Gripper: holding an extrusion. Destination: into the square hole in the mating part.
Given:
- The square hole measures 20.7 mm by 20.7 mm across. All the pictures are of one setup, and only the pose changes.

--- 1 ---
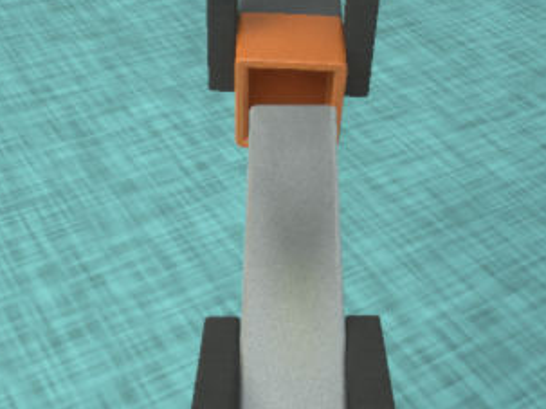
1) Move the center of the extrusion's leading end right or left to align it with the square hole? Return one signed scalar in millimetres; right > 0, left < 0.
-0.9
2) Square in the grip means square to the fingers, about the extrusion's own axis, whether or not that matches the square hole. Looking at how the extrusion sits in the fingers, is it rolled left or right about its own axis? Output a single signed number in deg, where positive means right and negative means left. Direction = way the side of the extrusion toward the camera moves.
0
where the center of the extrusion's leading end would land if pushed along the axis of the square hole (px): (292, 115)
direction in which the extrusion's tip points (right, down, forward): [-0.01, -0.82, 0.57]

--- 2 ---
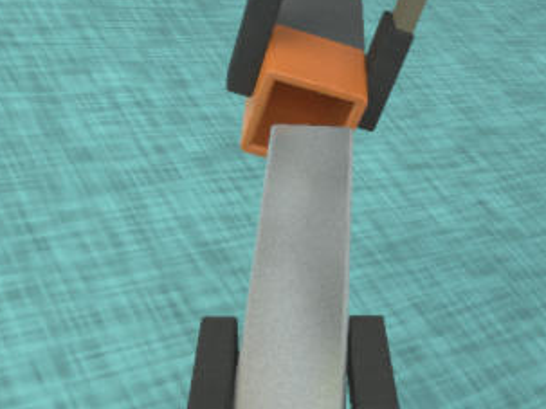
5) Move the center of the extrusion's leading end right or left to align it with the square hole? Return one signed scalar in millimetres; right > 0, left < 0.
-2.7
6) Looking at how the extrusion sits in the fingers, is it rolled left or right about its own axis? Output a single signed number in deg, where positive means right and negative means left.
0
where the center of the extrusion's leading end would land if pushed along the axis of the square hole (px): (312, 135)
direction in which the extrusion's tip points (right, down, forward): [0.06, -0.75, 0.66]

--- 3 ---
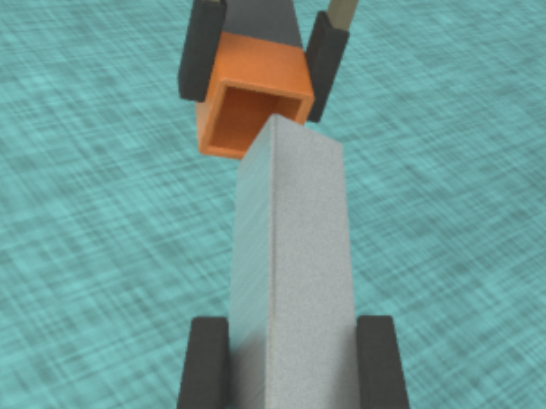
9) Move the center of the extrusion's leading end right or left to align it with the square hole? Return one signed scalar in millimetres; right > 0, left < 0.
-7.5
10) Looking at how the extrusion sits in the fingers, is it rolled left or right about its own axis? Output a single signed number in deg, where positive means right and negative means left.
29
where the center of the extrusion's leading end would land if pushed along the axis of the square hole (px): (279, 100)
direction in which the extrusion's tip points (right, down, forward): [-0.02, -0.75, 0.66]

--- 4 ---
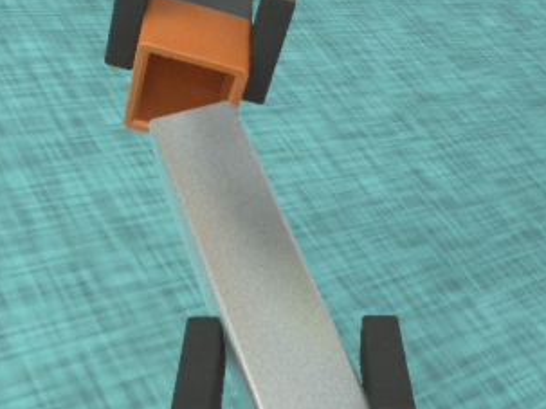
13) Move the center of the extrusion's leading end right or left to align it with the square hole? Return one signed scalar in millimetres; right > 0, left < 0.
-3.9
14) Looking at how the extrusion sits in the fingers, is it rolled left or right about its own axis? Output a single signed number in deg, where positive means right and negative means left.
1
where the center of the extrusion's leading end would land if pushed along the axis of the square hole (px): (199, 105)
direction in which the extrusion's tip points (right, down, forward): [-0.36, -0.80, 0.49]

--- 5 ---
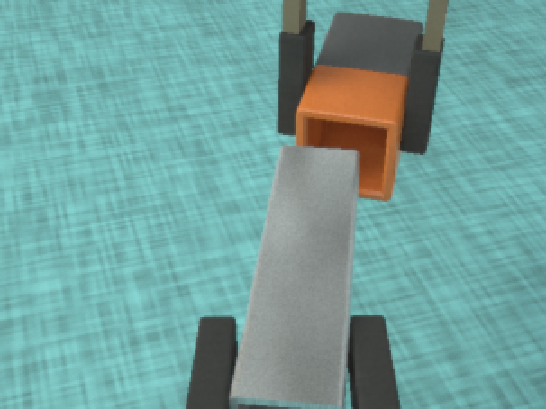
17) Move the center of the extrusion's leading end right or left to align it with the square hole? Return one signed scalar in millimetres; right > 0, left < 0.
4.7
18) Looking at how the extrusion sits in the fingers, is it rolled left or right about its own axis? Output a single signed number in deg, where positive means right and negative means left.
1
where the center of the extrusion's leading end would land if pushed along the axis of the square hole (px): (326, 157)
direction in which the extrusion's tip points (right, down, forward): [0.08, -0.66, 0.75]

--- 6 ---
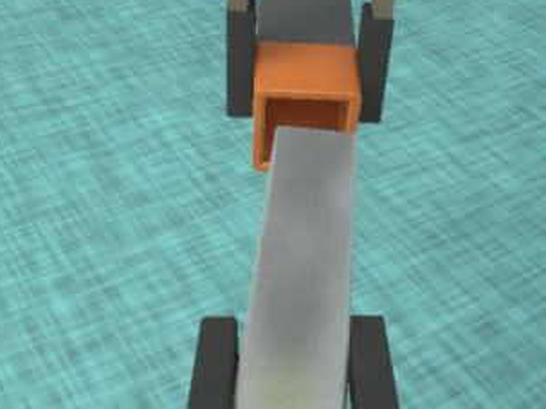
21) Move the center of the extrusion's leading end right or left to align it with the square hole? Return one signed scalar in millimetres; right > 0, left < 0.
-2.1
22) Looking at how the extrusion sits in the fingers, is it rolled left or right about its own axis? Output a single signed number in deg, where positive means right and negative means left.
4
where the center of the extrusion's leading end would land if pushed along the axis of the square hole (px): (313, 137)
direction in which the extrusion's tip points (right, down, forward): [0.07, -0.73, 0.67]

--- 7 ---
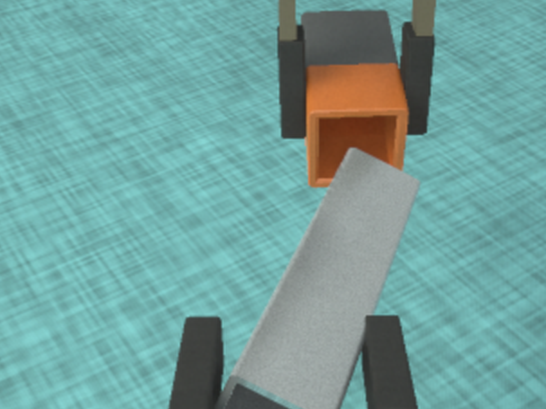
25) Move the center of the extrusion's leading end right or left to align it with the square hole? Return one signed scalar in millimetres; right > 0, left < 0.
-2.1
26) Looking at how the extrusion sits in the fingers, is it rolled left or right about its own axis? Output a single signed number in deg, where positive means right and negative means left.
21
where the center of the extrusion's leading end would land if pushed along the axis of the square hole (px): (363, 145)
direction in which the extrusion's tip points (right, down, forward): [0.29, -0.61, 0.74]

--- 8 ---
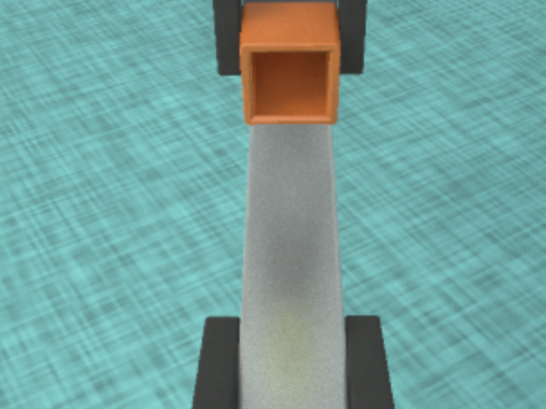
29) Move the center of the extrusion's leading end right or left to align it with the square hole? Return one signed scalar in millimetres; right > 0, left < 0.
0.0
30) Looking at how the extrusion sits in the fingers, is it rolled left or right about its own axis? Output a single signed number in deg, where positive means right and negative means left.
0
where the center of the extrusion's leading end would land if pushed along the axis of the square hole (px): (290, 87)
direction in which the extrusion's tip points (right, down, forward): [-0.02, -0.75, 0.66]
